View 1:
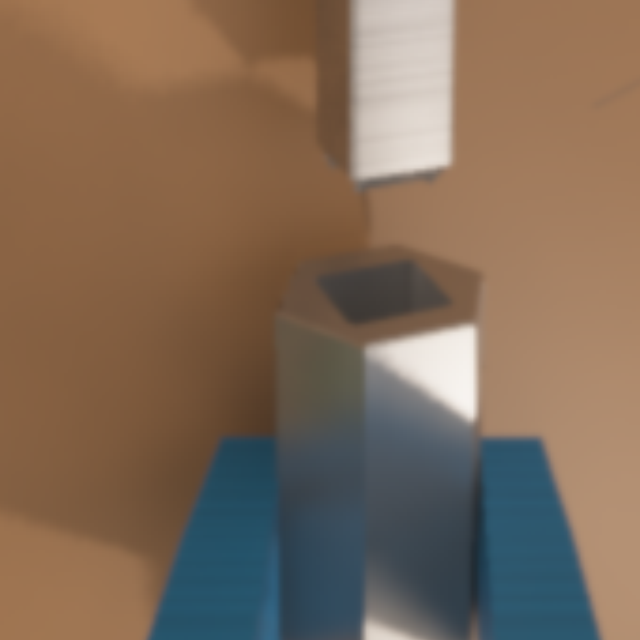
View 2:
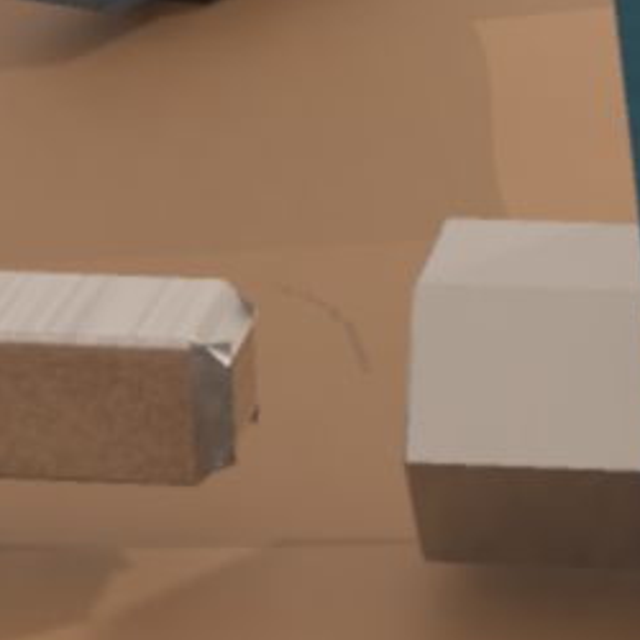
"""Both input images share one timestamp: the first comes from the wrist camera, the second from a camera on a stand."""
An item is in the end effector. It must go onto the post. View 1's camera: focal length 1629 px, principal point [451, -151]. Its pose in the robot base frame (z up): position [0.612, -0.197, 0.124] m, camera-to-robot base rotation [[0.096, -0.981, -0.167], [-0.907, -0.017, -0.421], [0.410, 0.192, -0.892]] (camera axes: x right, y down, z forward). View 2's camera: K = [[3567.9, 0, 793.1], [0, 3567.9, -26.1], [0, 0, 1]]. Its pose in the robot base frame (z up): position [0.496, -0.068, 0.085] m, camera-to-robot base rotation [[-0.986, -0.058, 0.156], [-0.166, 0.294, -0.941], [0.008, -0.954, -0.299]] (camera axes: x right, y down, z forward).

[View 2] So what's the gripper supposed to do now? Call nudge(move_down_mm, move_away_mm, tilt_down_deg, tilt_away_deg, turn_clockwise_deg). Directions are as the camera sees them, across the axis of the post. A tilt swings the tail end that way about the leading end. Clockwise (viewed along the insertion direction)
nudge(0.2, 0.1, 0, 0, 0)
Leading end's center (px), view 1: [382, 290]
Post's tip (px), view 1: [383, 173]
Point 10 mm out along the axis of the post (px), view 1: [382, 278]
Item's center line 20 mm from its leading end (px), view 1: [382, 493]
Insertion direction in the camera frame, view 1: [0.01, -0.98, -0.20]
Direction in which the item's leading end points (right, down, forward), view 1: [0.01, -0.98, -0.20]
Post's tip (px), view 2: [244, 383]
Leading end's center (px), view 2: [432, 388]
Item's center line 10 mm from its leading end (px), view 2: [602, 394]
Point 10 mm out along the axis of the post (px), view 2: [413, 390]
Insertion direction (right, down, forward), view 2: [-1.00, -0.03, 0.07]
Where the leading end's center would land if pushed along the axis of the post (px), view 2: [244, 380]
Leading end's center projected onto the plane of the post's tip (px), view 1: [383, 173]
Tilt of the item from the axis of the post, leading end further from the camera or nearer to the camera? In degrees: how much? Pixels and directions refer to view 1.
0.1° further
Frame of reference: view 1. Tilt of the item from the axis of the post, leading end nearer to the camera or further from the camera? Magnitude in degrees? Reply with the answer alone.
0.1° further
